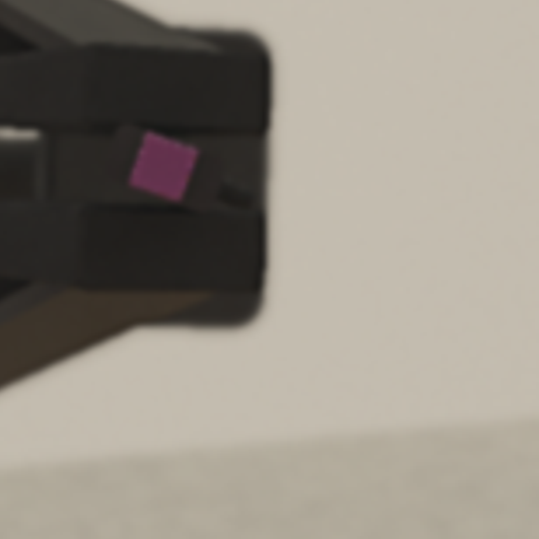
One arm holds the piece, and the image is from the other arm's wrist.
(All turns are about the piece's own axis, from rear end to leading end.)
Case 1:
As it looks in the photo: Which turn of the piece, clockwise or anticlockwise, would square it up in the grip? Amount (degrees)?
Anticlockwise, 18.2 degrees
